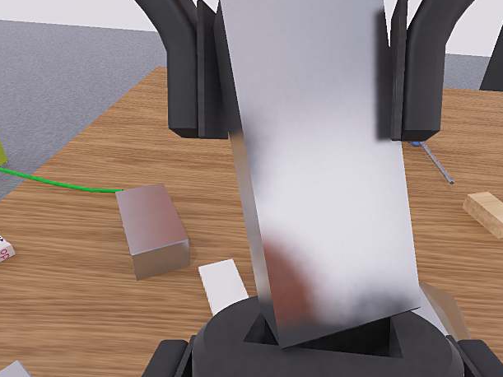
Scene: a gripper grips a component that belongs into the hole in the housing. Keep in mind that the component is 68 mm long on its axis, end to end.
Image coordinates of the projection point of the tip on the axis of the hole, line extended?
x=324, y=308
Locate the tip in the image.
x=335, y=309
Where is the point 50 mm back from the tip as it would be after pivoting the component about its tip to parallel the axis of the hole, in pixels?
x=342, y=94
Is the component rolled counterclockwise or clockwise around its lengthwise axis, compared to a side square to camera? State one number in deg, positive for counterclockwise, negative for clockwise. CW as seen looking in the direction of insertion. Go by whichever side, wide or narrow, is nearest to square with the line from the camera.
19
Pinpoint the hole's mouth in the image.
x=323, y=327
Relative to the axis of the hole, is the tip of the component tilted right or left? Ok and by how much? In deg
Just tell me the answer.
Right, 10°
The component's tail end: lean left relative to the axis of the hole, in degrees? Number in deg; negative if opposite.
10
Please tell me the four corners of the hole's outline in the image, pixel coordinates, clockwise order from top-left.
x=265, y=304, x=390, y=315, x=403, y=358, x=242, y=341
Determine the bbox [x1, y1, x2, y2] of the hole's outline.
[242, 304, 403, 358]
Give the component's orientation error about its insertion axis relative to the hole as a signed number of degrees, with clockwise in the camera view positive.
-25°
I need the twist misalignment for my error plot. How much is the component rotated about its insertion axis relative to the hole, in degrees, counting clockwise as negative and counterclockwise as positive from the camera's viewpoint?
25°
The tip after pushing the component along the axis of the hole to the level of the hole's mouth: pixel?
x=334, y=328
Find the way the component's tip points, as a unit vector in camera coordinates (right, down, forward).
[0.16, 0.98, 0.12]
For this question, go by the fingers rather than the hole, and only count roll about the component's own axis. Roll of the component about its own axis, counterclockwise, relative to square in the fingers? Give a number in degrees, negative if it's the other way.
25
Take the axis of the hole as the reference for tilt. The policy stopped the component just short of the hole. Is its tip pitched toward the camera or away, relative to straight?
Its tip is pitched away from the camera.
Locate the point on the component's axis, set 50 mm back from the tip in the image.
x=302, y=95
